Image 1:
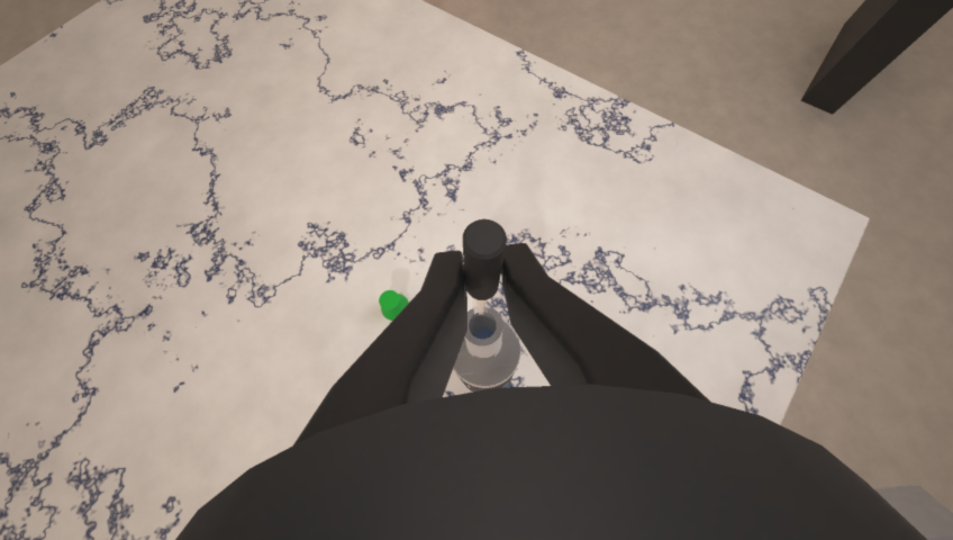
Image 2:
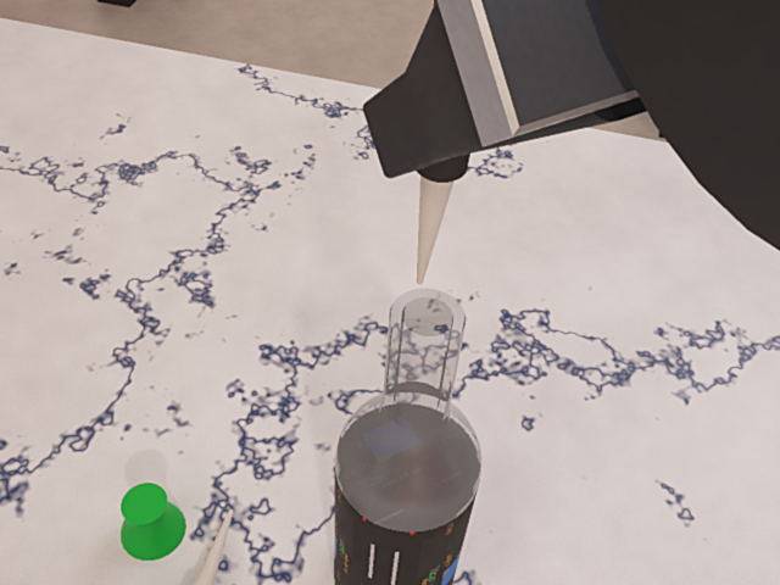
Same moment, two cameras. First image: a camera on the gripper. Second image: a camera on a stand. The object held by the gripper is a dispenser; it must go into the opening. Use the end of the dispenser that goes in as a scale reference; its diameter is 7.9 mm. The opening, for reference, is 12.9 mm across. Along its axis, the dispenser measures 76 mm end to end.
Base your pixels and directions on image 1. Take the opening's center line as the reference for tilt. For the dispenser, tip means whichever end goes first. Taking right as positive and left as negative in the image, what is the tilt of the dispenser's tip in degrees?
-2°
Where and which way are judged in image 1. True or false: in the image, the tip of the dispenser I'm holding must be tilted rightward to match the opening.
True
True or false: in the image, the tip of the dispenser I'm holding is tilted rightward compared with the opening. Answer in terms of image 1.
False
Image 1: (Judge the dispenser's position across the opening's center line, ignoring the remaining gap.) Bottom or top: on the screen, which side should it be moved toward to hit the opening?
bottom
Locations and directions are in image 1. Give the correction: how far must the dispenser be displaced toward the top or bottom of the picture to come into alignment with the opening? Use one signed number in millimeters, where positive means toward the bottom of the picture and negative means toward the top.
+5.1 mm
